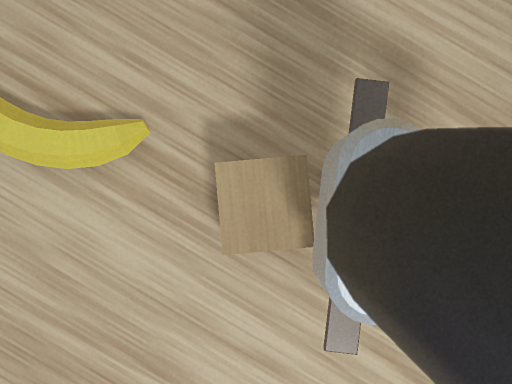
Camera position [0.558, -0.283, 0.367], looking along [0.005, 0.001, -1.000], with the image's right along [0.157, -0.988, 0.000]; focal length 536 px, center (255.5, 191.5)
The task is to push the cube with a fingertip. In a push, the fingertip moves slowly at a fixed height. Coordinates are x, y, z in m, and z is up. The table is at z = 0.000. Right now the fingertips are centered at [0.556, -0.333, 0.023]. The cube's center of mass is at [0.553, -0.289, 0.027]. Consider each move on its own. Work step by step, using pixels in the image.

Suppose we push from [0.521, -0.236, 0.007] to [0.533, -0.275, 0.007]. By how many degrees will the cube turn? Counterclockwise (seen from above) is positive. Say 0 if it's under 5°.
Center of mass: [264, 204]
Path: [177, 237] to [237, 230]
Looking along the push, its line passes 0.015 m right of the center of mass.
Pushing on the right turns it counterclockwise.
Answer: 6

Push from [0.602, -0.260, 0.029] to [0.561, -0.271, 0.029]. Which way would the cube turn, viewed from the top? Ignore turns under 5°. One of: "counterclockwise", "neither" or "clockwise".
Center of mass: [264, 204]
Path: [231, 120] to [237, 187]
Looking along the push, its line passes 0.016 m right of the center of mass.
Pushing on the right turns it counterclockwise.
Answer: counterclockwise

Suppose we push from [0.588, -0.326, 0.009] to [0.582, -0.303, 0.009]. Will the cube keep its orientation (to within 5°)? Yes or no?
Center of mass: [264, 204]
Path: [325, 160] to [290, 163]
Looking along the push, its line passes 0.025 m right of the center of mass.
Pushing on the right turns it counterclockwise.
Answer: No

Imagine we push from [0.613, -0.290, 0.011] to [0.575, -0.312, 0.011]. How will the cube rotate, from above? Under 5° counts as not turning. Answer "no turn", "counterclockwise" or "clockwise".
Center of mass: [264, 204]
Path: [279, 114] to [303, 177]
Looking along the push, its line passes 0.031 m left of the center of mass.
Pushing on the left turns it clockwise.
Answer: clockwise

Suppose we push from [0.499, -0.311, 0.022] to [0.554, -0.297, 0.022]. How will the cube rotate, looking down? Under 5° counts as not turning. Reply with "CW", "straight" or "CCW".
Center of mass: [264, 204]
Path: [284, 293] to [276, 204]
Looking along the push, its line passes 0.008 m right of the center of mass.
Pushing on the right turns it counterclockwise.
Answer: CCW
